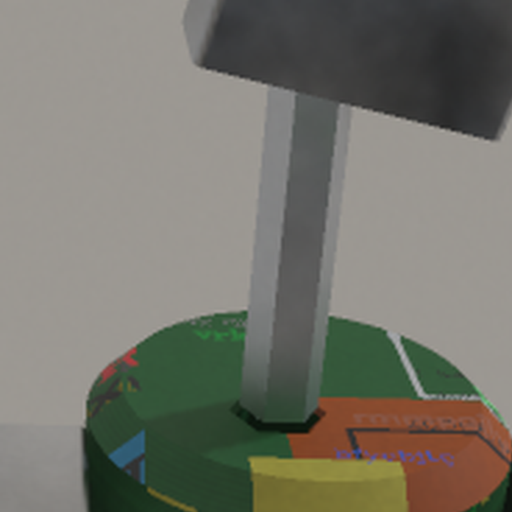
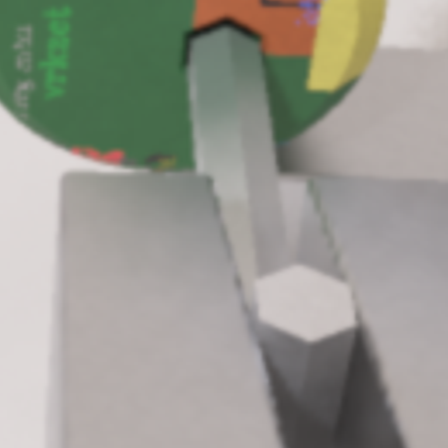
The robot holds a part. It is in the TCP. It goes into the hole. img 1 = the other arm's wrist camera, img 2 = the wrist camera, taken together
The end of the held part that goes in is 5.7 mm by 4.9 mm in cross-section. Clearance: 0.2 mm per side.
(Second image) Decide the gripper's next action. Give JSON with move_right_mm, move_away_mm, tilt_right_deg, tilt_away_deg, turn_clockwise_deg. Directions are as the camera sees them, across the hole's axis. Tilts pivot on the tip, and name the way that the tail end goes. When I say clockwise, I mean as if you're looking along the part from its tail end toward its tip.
{"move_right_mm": 0.0, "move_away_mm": 0.0, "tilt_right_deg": 0, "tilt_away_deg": 0, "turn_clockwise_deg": 0}
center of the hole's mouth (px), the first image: x=278, y=411
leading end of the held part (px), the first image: x=278, y=409
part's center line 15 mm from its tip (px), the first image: x=298, y=213
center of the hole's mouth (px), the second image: x=223, y=53
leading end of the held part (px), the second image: x=223, y=55
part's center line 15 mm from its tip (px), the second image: x=238, y=189
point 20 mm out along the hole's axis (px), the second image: x=244, y=238
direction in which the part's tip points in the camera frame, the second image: [0.06, -0.57, 0.82]
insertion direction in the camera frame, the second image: [0.06, -0.57, 0.82]
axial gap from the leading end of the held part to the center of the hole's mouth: 0.2 mm
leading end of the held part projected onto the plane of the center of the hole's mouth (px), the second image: x=222, y=53
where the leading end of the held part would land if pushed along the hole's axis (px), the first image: x=278, y=411
